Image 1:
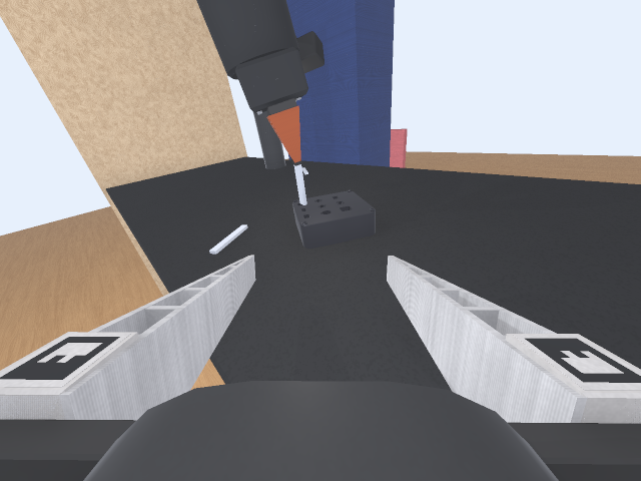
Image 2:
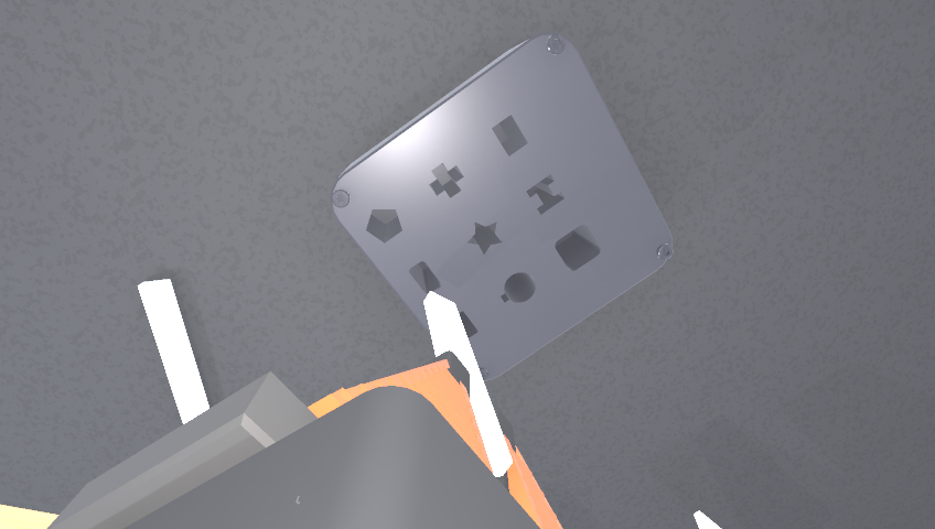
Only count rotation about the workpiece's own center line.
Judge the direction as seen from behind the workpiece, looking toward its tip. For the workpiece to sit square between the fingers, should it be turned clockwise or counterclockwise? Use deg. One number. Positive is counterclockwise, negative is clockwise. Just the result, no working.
-23.9

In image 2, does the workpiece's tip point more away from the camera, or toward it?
Away
